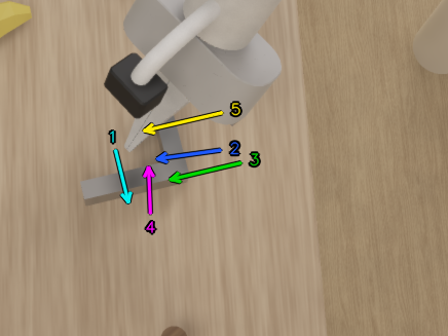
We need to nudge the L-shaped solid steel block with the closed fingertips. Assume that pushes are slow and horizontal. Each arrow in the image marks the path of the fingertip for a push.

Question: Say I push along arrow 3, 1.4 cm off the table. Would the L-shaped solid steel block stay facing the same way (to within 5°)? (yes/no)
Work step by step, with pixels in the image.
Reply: The push goes from [240, 163] to [170, 179].
In the image, it goes mostly left.
The center of mass is at [147, 160].
The push's line passes below the center of mass.
Pushing left, below the center of mass, turns it clockwise.
Answer: no
